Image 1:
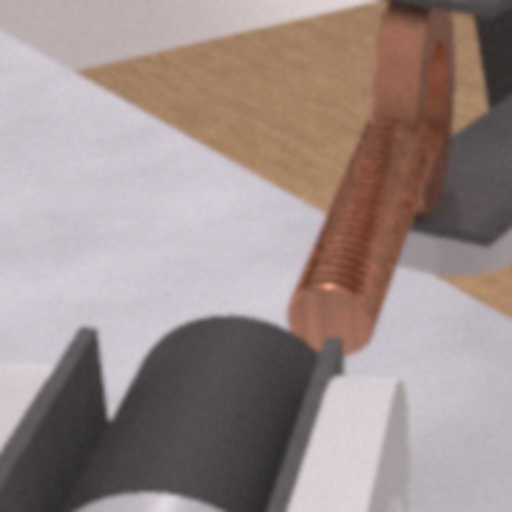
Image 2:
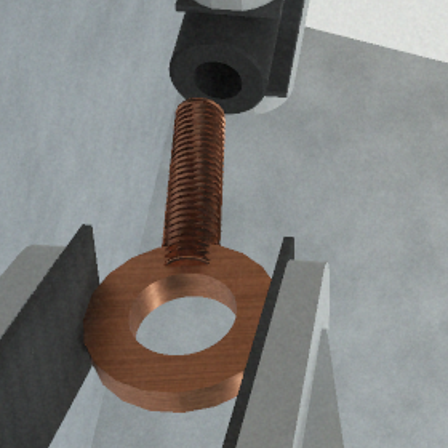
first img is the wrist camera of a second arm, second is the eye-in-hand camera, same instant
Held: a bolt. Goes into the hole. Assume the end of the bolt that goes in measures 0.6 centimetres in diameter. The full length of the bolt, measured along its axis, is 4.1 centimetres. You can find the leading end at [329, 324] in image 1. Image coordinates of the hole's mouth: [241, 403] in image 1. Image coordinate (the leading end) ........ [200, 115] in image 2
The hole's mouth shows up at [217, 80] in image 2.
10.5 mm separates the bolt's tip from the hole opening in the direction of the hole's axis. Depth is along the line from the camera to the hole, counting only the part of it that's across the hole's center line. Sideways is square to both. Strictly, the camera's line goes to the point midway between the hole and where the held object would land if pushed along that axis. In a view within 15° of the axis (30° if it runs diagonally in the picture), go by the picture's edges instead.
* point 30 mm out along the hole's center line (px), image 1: [321, 205]
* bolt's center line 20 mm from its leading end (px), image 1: [387, 172]
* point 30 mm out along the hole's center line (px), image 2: [172, 263]
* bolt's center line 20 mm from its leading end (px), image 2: [191, 236]
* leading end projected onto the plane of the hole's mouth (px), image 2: [215, 58]
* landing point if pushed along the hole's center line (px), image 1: [302, 404]
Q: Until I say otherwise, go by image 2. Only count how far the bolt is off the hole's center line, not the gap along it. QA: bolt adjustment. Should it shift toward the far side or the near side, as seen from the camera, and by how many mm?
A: Far side, 4 mm
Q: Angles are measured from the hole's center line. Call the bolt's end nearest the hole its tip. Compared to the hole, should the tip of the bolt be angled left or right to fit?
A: Right.
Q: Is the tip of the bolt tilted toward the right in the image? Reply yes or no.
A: no
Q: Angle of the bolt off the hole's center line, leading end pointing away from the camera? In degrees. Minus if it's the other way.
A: +6
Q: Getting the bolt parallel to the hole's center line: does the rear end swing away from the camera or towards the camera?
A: away
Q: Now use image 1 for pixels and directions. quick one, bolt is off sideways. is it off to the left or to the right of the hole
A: to the right
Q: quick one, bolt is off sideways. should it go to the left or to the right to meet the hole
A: to the left
